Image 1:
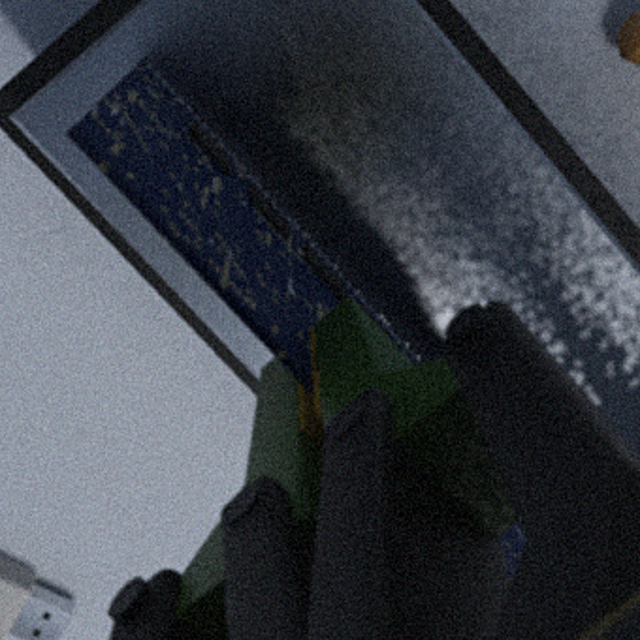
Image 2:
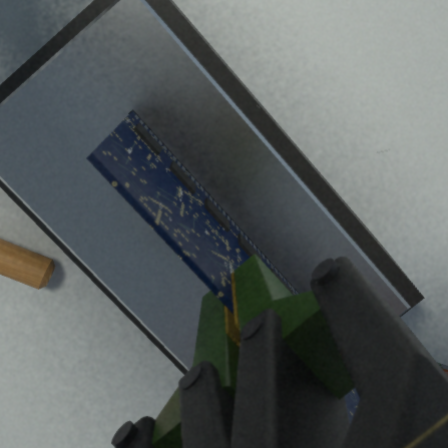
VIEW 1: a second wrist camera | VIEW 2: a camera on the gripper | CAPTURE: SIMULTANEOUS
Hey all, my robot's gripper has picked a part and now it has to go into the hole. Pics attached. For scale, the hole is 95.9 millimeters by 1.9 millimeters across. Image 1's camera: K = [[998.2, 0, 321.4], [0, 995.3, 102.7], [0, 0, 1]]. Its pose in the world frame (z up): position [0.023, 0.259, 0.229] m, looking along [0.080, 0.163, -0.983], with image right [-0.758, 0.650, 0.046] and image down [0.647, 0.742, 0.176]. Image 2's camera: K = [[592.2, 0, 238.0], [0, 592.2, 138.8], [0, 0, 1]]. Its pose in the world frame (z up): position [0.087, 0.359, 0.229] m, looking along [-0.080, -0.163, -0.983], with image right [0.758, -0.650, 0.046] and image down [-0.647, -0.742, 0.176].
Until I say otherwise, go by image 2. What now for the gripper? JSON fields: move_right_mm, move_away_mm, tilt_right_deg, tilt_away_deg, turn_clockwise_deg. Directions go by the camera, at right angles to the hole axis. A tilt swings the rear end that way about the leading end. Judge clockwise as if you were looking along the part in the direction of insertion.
{"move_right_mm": -0.1, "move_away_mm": -0.1, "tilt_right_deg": 0, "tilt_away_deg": 0, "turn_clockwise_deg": 0}
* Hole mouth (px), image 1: [323, 259]
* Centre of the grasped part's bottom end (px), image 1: [323, 259]
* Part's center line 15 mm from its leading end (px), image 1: [327, 289]
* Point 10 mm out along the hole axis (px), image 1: [326, 279]
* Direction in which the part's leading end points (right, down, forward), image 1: [-0.04, -0.17, 0.98]
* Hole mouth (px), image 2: [238, 230]
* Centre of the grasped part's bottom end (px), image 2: [238, 231]
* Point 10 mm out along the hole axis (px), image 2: [240, 242]
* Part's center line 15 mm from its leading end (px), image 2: [241, 249]
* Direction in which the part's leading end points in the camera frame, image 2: [-0.05, -0.18, 0.98]
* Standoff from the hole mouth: 0.3 mm
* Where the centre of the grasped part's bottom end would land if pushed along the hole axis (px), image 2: [238, 231]
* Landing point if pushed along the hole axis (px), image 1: [323, 259]
